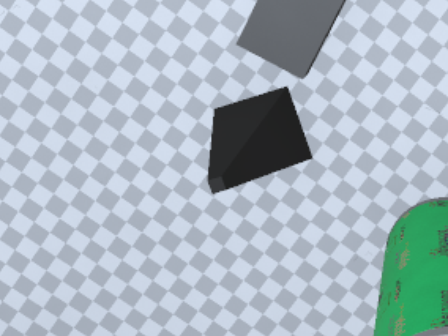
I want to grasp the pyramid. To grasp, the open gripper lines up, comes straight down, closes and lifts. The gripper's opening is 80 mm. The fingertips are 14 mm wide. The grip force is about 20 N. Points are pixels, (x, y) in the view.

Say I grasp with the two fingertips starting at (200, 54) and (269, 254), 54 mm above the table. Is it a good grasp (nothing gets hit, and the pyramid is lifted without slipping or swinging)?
Yes.
